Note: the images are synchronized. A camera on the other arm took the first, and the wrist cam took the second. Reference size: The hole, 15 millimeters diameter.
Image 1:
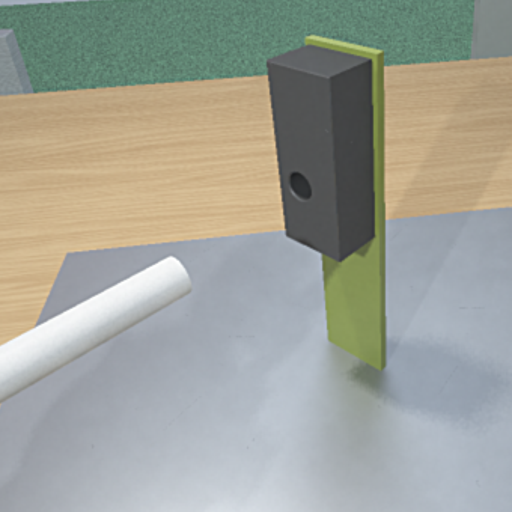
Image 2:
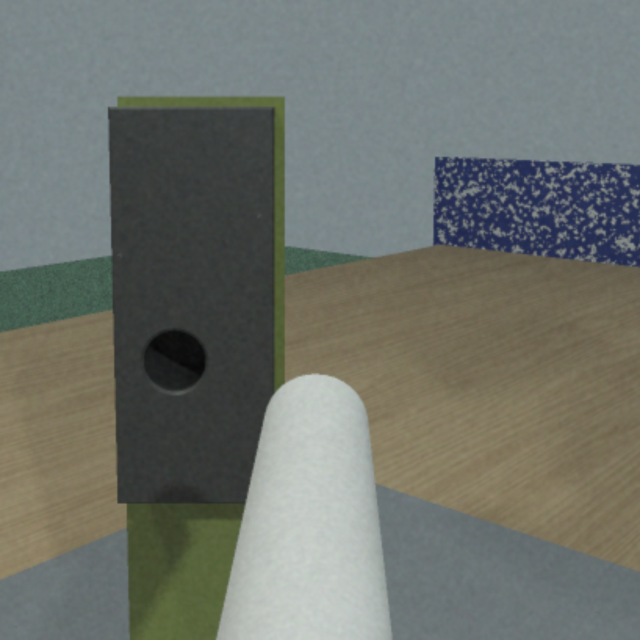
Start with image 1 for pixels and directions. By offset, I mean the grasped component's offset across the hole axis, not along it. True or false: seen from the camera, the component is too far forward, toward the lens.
True
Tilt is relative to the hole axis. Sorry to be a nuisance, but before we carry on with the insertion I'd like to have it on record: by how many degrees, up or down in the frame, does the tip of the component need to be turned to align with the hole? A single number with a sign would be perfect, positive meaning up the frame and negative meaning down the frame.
+2°
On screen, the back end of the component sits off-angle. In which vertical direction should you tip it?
Down
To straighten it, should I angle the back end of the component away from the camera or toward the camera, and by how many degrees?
Toward the camera, 3 degrees
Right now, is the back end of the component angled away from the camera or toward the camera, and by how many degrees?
Away from the camera, 3 degrees
